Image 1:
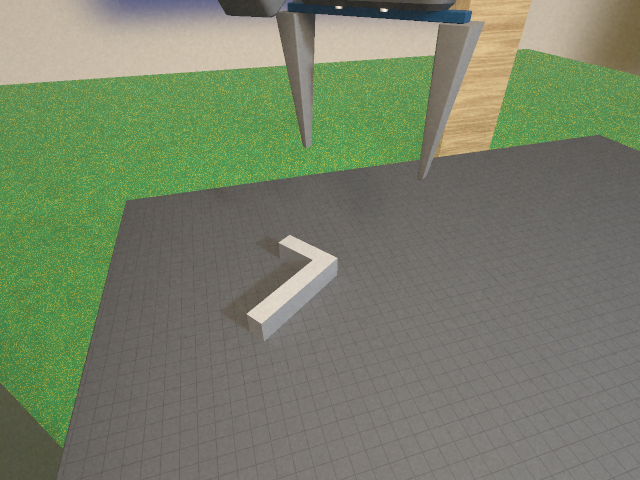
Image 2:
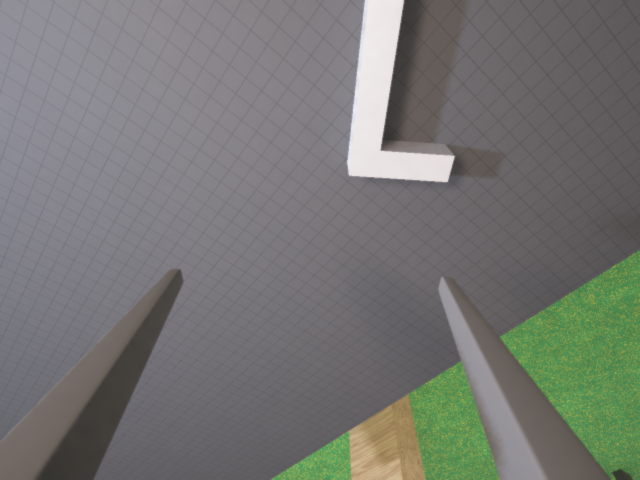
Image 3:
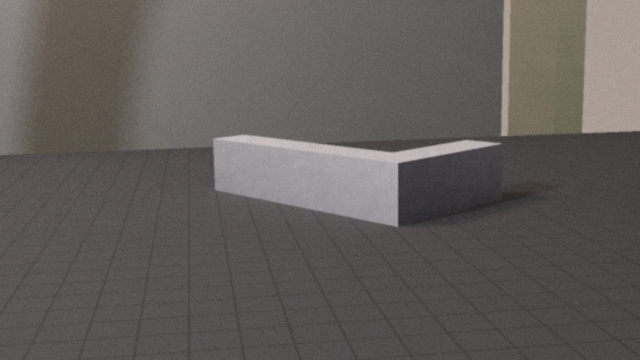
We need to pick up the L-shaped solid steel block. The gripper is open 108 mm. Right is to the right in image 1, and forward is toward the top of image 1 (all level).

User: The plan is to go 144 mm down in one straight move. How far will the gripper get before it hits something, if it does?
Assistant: About 121 mm
